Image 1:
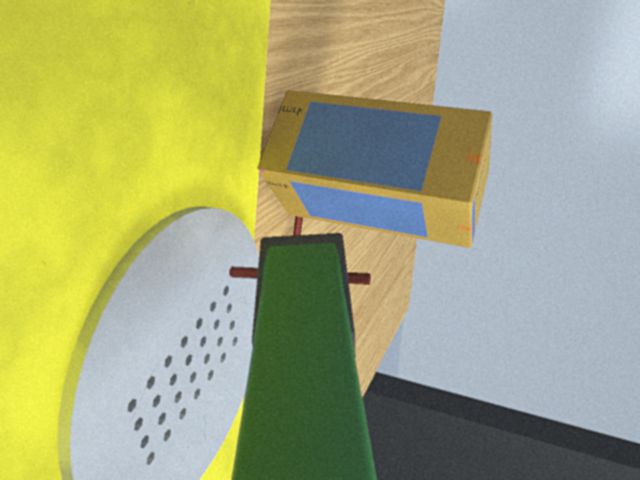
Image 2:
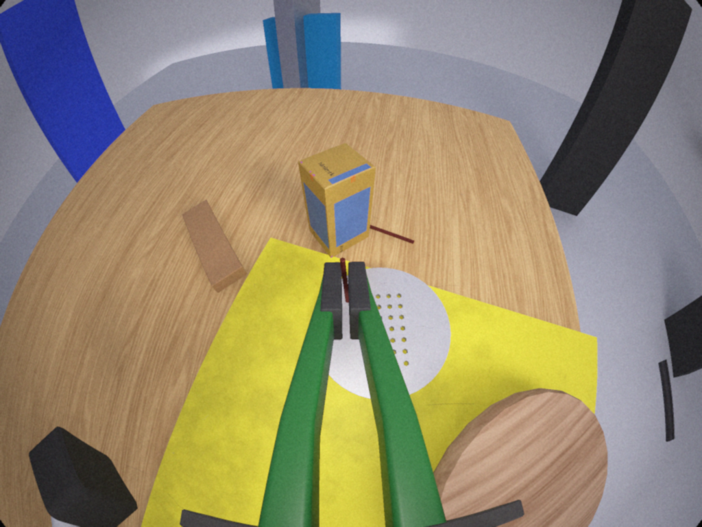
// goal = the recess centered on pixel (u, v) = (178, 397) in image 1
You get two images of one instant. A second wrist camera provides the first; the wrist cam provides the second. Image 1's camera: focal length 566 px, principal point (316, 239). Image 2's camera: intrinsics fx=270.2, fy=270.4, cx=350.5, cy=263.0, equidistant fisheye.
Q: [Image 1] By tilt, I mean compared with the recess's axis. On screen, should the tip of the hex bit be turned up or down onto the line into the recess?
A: up
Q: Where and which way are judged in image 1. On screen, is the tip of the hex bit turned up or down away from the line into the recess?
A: down
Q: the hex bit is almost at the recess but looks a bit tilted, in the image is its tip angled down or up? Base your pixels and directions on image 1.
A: its tip is angled down.
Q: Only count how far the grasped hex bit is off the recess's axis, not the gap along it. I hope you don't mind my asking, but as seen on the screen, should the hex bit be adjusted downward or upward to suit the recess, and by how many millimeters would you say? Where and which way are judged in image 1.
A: Downward, 34.6 mm
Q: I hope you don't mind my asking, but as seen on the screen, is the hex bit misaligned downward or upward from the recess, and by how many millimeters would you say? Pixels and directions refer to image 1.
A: Upward, 34.6 mm
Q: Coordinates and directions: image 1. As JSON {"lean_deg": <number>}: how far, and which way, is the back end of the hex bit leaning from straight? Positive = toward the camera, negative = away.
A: {"lean_deg": -3}
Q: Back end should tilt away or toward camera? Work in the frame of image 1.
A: toward
